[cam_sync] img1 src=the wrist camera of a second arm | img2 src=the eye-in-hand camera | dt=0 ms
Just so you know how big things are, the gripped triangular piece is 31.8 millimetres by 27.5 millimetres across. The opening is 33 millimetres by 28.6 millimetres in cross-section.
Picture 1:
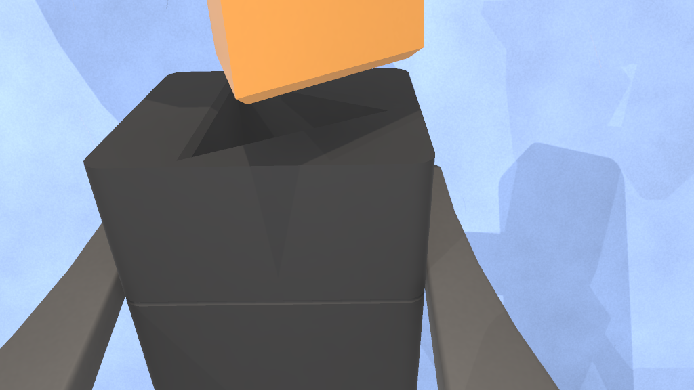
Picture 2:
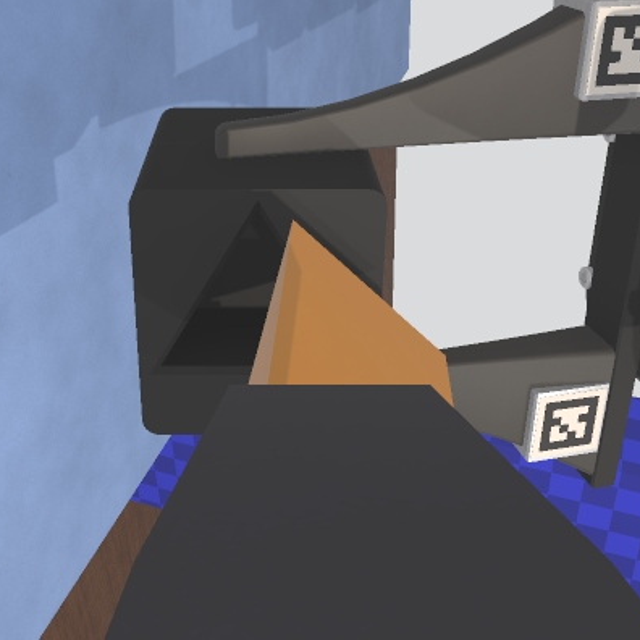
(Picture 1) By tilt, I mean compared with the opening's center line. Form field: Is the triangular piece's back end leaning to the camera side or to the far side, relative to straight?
The back end leans 6° to the far side.
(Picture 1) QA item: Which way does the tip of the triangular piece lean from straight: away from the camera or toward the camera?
The tip leans 6° toward the camera.
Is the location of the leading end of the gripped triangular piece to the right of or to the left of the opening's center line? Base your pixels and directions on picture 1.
Right
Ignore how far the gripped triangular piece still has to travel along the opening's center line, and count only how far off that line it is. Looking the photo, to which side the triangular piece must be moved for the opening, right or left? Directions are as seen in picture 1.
Left
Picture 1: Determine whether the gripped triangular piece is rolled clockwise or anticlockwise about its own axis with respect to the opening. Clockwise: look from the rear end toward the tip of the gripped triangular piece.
Anticlockwise
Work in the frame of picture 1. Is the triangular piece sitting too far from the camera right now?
No
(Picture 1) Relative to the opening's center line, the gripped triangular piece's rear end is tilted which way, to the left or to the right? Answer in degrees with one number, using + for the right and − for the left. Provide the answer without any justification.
-2
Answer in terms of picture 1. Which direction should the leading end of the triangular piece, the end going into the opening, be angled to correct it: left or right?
left
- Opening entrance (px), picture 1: (275, 107)
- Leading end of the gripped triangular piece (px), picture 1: (295, 71)
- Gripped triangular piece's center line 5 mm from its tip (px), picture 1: (291, 32)
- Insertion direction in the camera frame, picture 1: [0.02, 0.86, 0.51]
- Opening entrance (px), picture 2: (258, 319)
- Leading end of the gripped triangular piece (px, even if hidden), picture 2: (327, 322)
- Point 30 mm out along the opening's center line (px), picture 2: (257, 433)
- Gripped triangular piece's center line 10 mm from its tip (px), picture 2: (325, 359)
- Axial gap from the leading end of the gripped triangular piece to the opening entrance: 9.0 mm
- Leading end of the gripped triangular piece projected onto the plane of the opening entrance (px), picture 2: (323, 294)
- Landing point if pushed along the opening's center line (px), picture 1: (299, 134)
